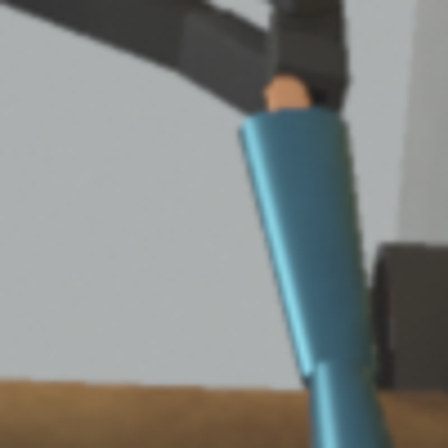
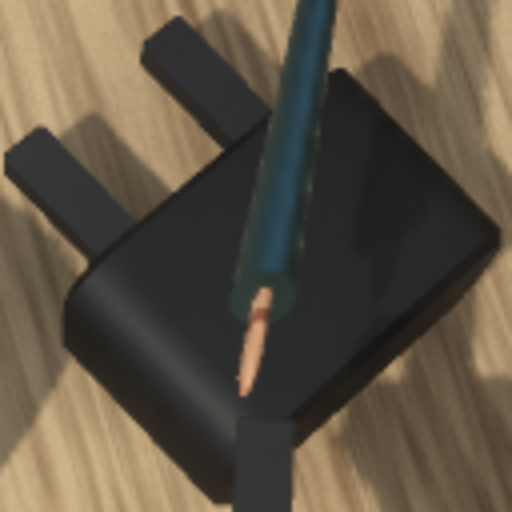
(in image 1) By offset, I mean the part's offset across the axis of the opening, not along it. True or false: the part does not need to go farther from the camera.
False

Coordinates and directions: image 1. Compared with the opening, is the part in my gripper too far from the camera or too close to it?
It's too close to the camera.

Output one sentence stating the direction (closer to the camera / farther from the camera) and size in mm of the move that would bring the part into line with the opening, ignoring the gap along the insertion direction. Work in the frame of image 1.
Move it 2.5 mm farther from the camera.

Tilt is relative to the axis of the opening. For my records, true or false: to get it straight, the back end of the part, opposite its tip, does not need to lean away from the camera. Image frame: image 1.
True

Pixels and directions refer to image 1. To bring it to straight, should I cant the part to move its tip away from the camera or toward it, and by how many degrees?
Tip away from the camera, 9°

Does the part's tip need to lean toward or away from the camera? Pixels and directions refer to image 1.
It needs to lean away from the camera.

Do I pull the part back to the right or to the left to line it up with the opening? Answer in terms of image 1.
right

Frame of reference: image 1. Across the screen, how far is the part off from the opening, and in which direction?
2.4 mm to the left

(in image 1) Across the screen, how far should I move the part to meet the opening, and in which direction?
2.4 mm to the right

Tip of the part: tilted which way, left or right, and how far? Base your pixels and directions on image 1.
5° to the left

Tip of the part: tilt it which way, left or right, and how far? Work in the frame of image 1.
5° to the right
